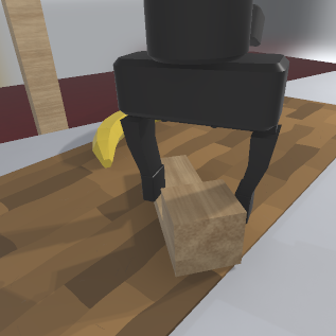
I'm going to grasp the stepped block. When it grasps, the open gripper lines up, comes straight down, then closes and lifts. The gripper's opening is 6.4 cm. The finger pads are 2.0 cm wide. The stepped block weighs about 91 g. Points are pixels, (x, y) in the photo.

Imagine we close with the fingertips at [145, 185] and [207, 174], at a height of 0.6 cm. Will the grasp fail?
No.
